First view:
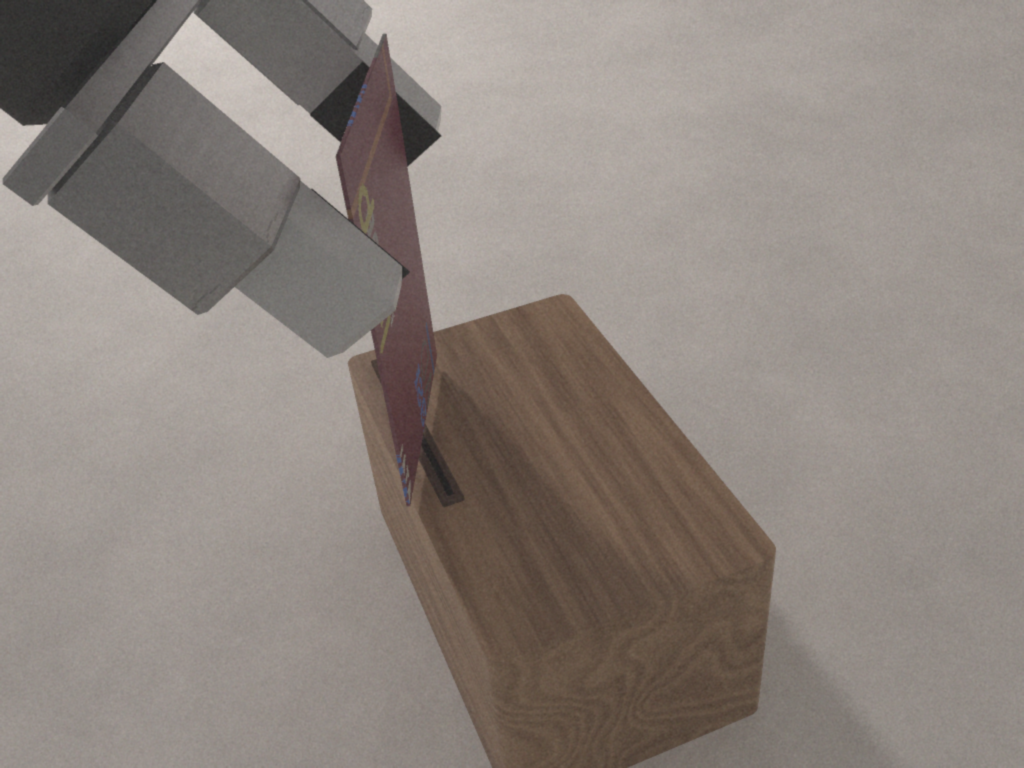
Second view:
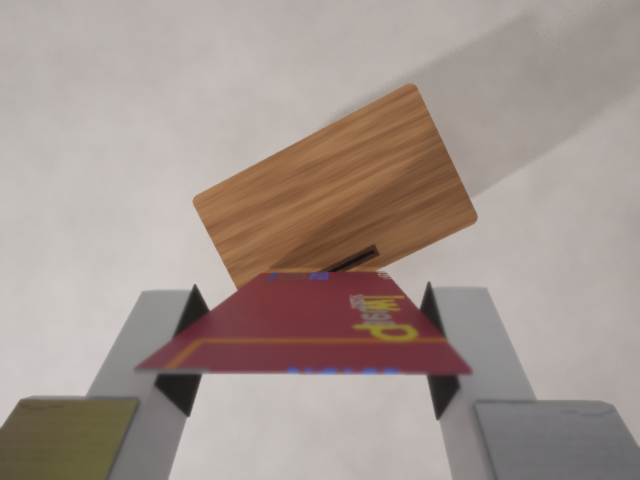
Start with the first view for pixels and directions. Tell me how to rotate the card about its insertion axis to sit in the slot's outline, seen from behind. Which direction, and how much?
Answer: Counterclockwise, 25 degrees
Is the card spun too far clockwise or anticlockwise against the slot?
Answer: clockwise
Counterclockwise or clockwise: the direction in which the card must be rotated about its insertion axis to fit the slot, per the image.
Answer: counterclockwise
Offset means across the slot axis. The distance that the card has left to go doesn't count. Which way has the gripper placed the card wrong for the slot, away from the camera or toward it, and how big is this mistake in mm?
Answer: Toward the camera, 3.1 mm.
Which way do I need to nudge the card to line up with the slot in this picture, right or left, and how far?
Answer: Left, 2.1 mm
